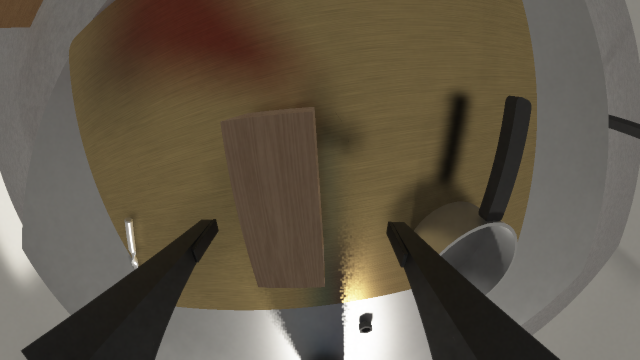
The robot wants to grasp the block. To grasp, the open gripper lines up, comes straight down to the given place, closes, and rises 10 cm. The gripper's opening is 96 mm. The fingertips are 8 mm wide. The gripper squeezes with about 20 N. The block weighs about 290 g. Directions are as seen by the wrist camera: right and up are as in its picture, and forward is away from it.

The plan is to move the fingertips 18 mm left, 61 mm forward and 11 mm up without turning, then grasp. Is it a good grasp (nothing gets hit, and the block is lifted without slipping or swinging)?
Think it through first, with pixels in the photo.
Open fingertips: (228, 197) and (344, 198)
Their height above the table: 30 mm
Way in: clear.
The fingers overlap it by 29 mm from their tips.
Width at the pads: 58 mm
Once gripped, the pads press on it head-on.
Weight: about 290 g
Center of mass: (283, 200), 3 mm horizontally from the middle of where it's gripped
The pads can hold that.
Answer: Yes

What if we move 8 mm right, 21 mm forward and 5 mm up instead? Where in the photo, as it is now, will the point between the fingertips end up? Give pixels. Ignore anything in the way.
(316, 213)

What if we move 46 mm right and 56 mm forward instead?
(364, 213)

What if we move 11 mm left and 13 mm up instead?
(279, 204)

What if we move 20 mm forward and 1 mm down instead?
(302, 223)
